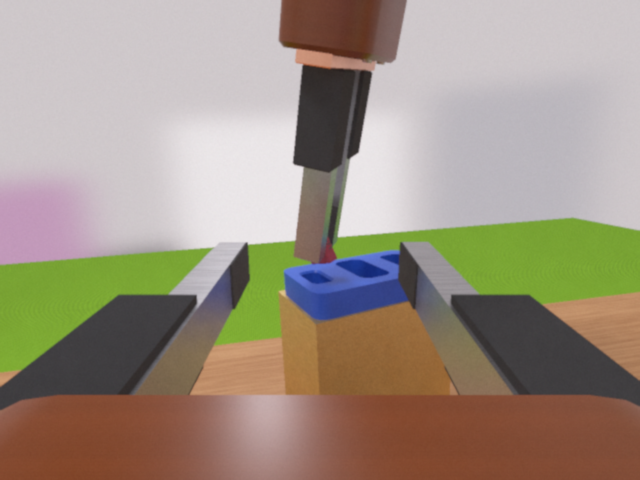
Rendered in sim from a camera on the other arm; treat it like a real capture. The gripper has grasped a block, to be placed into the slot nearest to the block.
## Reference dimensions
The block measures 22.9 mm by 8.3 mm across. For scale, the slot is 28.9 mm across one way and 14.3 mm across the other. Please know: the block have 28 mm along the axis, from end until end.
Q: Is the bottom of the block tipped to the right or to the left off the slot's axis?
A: Right
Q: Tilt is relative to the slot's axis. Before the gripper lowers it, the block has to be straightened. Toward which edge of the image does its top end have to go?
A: Right
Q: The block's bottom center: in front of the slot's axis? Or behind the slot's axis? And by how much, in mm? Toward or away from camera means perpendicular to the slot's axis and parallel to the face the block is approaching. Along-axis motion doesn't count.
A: Can't tell exactly from this view: somewhere between 7.0 mm in front and 3.0 mm behind. I'd look again from closer, or from another side.
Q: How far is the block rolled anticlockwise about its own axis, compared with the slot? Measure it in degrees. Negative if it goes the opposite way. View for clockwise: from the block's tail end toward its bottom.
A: 13
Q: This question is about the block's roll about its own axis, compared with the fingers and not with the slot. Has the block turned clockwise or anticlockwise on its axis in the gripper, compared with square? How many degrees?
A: Clockwise, 30 degrees
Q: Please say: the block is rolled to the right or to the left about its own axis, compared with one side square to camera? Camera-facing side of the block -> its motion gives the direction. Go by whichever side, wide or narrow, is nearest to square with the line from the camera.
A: Right
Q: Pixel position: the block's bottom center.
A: (324, 261)
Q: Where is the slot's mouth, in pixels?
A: (316, 276)
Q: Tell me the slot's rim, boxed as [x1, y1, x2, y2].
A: [299, 269, 334, 283]
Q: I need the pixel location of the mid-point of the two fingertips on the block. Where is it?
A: (316, 248)
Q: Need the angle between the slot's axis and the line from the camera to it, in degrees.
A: 72 degrees
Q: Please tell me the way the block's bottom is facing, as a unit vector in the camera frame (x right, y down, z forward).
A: [0.40, 0.89, 0.20]
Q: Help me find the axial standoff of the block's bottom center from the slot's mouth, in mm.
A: 12.0 mm
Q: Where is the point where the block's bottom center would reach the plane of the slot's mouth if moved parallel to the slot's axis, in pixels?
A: (325, 277)
